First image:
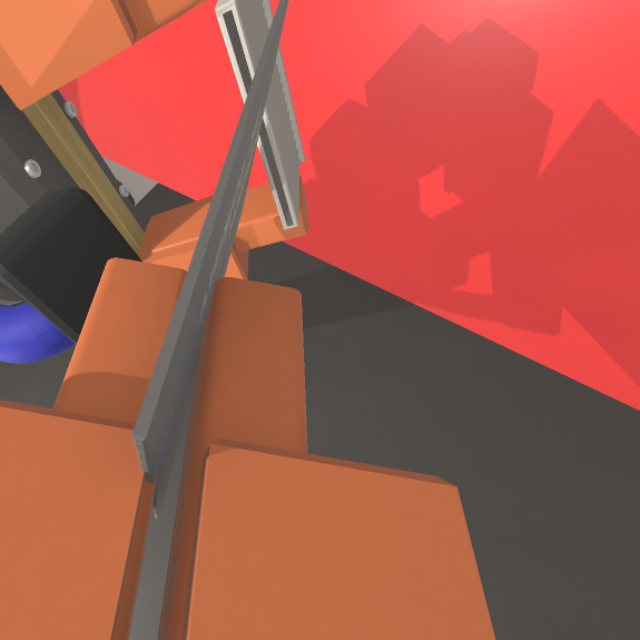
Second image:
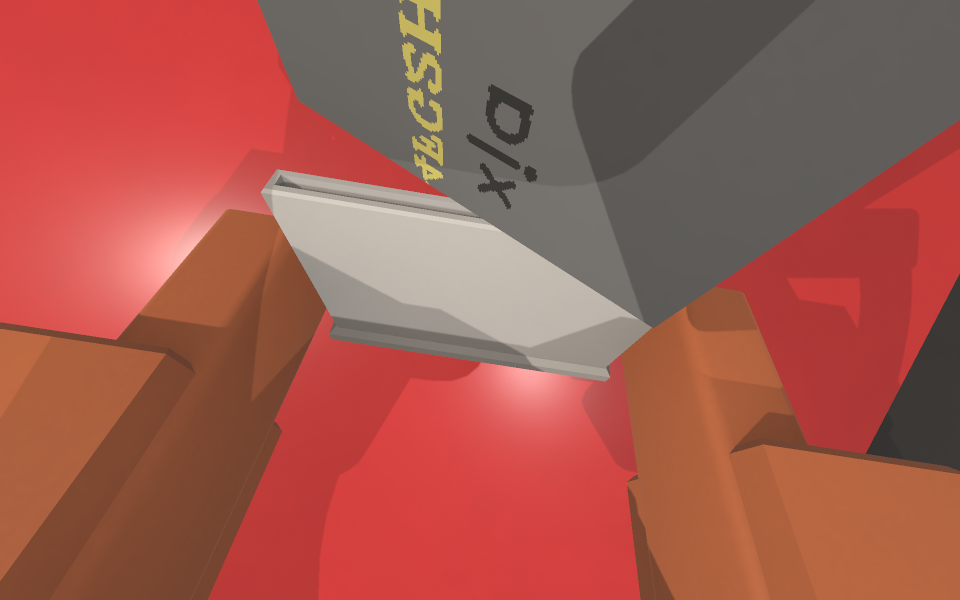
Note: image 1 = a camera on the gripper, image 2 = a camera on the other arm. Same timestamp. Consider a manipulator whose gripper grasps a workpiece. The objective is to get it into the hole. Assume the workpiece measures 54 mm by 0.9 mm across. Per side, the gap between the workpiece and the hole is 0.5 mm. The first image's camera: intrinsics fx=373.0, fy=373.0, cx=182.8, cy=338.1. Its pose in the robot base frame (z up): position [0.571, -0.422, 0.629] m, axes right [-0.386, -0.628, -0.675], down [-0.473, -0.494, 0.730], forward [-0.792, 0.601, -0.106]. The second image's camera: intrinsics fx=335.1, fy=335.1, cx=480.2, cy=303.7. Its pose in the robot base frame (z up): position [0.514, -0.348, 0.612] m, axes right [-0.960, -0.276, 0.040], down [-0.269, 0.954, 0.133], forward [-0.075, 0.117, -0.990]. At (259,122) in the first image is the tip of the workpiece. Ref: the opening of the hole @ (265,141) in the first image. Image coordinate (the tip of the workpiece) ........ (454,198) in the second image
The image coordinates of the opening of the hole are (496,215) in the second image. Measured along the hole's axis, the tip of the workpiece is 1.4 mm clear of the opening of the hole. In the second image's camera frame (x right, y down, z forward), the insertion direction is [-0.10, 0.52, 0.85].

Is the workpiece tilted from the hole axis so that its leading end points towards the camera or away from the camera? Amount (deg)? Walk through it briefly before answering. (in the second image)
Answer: If it were straight, the workpiece would be seen about 49° from end-on
It's seen about 43° from end-on
Its tail end leans 49 - 43 = 6° towards the camera, so its leading end points away from the camera
So: 6 deg away
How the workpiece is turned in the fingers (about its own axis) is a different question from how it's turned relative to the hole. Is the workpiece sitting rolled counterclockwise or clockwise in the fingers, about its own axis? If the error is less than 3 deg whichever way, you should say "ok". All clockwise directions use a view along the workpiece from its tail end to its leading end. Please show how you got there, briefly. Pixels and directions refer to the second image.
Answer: Across its leading end, its midline runs from (308,104) to (642,318)
Square in the fingers, that would run from (314,101) to (638,325)
So it's rolled about 2° counterclockwise
So: ok
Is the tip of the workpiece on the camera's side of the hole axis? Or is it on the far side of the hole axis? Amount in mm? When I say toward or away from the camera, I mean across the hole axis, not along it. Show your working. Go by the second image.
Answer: The second image: leading end at (454,198), hole at (496,215)
The first image: leading end at (259,122), hole at (265,141)
Let g be the gap along the axis, d the offset away from the second image's camera, and s the offset to the right in the second image
s ≈ -5.4 mm
In the second image it looks 1.1 mm out along the axis: 0.73 g + 0.68 d + 0.06 s = 1.1
In the first image it looks -1.7 mm across the axis (right is positive): 0.91 d + 0.41 s = -1.7
Solving: g = 1.4 mm, d = 0.6 mm
So: 0.6 mm to the far side
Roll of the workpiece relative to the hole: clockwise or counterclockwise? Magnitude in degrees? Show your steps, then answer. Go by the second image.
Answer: Across its leading end, its midline runs from (308,104) to (642,318)
Matched to the hole, that would run from (244,164) to (659,231)
So it's rolled about 29° clockwise
So: 29 deg clockwise
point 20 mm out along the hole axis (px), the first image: (260,189)
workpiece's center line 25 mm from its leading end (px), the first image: (241,188)
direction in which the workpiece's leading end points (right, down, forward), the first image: [0.26, -0.83, 0.50]
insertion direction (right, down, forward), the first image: [0.18, -0.82, 0.54]
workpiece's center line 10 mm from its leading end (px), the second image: (456,122)
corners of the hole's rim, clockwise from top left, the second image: (284,175), (705,244), (708,255), (277,185)
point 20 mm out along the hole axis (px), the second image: (534,17)
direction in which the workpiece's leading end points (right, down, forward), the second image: [-0.09, 0.44, 0.89]
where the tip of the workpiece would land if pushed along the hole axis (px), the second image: (454,206)
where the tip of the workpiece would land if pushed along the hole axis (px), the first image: (260,119)
